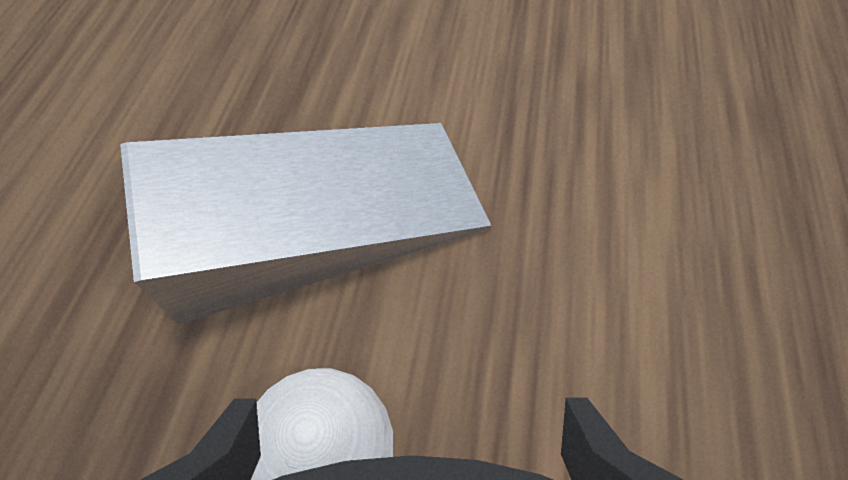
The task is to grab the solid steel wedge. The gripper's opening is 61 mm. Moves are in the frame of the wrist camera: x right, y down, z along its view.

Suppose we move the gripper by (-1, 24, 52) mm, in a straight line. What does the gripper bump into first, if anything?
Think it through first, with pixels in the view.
Path of the gripper's tip: (411, 427) to (413, 446)
Height above the table: 57 mm to 0 mm
After 32 mm, a finger hits the dome at (293, 462).
Answer: The dome

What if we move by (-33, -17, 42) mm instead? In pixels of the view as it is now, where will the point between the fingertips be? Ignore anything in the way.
(297, 314)

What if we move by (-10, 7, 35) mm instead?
(379, 408)
